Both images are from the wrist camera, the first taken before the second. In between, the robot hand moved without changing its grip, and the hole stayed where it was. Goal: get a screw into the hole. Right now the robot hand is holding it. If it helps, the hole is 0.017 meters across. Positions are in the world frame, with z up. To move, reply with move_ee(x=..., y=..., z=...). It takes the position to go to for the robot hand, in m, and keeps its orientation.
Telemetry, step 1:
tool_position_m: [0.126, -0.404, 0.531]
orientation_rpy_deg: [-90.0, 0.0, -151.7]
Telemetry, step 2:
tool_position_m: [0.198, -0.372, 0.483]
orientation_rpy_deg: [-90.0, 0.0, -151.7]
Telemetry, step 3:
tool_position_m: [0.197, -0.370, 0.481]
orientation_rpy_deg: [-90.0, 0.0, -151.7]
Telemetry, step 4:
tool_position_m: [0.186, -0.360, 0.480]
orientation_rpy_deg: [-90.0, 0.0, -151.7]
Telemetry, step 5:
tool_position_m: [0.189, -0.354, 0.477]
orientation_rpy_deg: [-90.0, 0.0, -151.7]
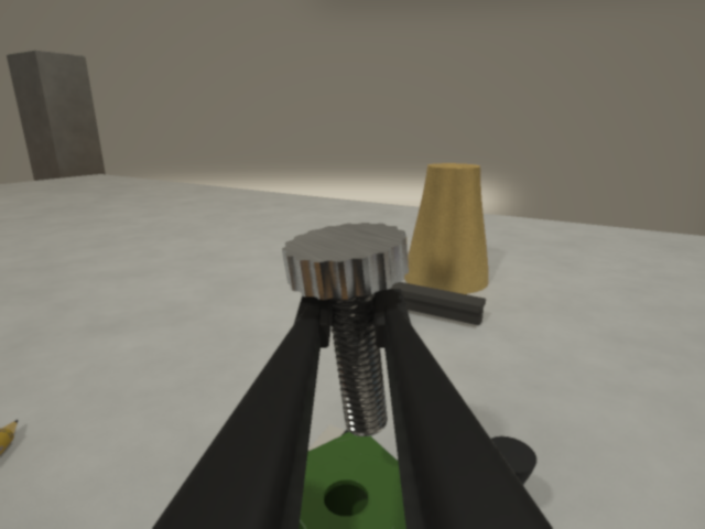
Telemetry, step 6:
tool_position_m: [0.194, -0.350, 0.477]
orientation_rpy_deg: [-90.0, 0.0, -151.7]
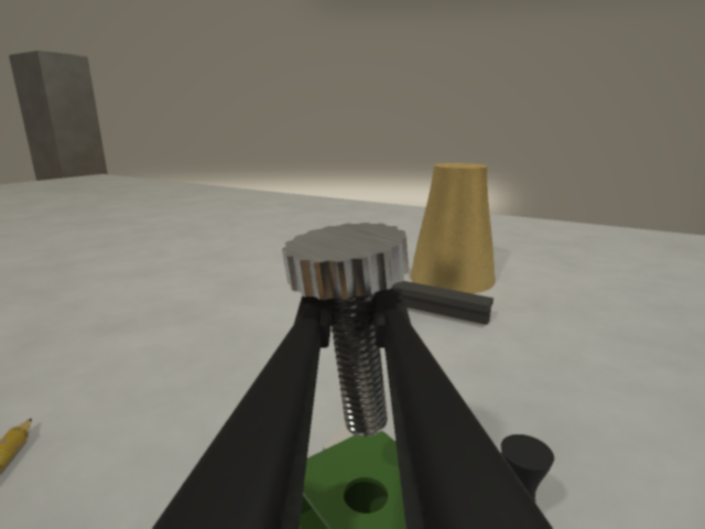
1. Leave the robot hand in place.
move_ee(x=0.194, y=-0.350, z=0.477)

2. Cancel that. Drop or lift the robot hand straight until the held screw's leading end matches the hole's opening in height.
move_ee(x=0.194, y=-0.350, z=0.447)

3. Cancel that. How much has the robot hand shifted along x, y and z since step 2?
[-0.004, 0.022, -0.006]

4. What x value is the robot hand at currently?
0.194
